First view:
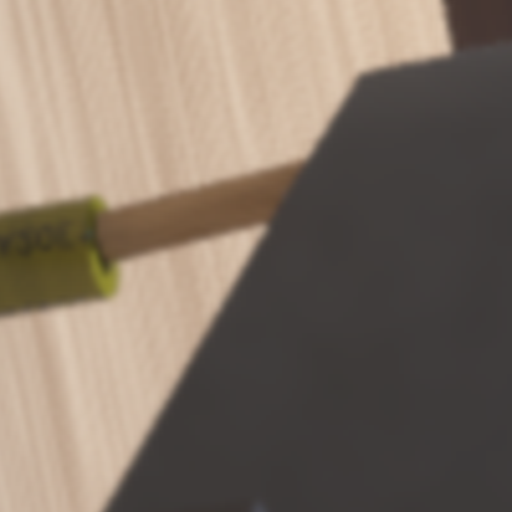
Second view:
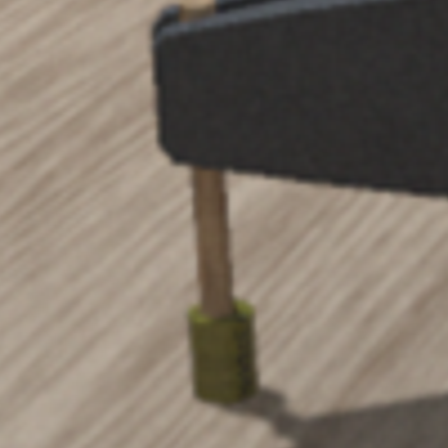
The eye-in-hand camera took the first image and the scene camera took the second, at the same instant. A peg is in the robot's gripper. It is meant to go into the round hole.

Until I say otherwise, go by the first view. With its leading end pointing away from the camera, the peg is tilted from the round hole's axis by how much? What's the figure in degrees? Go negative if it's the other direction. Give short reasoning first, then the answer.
If it were straight, the peg would be seen about 74° from end-on
It's seen about 71° from end-on
Its tail end leans 74 - 71 = 3° closer to the camera, so its leading end points farther from the camera
Answer: 3
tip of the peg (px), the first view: (107, 237)
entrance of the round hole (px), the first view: (103, 246)
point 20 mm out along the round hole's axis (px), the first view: (344, 204)
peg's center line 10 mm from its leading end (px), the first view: (223, 207)
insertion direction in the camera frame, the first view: [-0.98, 0.18, 0.10]
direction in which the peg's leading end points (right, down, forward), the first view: [-0.96, 0.26, 0.14]
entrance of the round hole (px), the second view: (220, 310)
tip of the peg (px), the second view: (217, 309)
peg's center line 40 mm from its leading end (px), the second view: (197, 17)
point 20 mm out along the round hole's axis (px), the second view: (210, 162)
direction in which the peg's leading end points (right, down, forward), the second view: [0.01, 0.92, 0.40]
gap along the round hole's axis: 0.3 mm
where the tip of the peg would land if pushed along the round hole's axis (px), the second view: (217, 312)
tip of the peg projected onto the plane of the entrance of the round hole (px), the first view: (102, 238)
